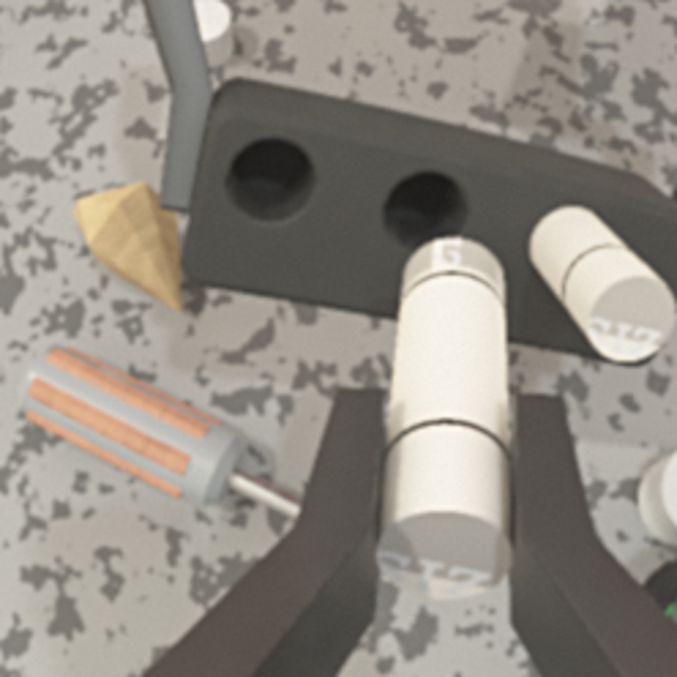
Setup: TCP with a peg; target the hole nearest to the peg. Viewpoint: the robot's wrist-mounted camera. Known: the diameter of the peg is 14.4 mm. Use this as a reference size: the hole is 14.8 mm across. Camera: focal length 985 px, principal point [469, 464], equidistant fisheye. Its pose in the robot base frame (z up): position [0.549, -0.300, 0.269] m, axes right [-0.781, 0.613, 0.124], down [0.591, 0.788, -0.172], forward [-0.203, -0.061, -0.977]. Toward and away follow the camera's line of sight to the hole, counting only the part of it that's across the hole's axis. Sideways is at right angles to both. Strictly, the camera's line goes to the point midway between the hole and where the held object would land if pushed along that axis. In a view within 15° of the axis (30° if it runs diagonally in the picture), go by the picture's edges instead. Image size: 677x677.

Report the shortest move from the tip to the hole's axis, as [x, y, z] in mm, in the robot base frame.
[-1.3, 0.4, 0.3]
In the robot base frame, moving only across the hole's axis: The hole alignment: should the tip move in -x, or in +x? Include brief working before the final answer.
Move right ≈ 1.4 mm, along [-0.95, 0.18, 0.26]
Move away from the camera ≈ 0.2 mm, along [-0.02, 0.79, -0.61]
x: 1.4 × -0.95 + 0.2 × -0.02 = -1.3 mm
So: -x
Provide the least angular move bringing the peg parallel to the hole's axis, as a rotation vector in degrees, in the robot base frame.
[5, -13, 8]
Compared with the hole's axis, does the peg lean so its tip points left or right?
right
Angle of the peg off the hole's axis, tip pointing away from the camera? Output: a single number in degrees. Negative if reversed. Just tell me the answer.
-5
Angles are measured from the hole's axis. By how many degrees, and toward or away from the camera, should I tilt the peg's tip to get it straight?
5 degrees, away from the camera.
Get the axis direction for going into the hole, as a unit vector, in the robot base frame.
[-0.32, -0.59, -0.74]
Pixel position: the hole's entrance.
[426, 213]
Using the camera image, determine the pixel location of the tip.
[453, 281]
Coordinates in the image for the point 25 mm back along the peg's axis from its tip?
[449, 389]
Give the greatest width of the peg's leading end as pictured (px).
98
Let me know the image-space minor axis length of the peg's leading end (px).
82
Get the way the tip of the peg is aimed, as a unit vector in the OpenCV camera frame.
[0.01, -0.69, 0.72]
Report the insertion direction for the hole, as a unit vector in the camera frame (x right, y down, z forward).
[-0.20, -0.52, 0.83]
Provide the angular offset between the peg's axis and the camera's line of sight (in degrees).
33
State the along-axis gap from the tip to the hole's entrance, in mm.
31.2
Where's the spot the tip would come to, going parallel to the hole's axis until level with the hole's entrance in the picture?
[419, 216]
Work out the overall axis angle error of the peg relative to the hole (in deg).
16
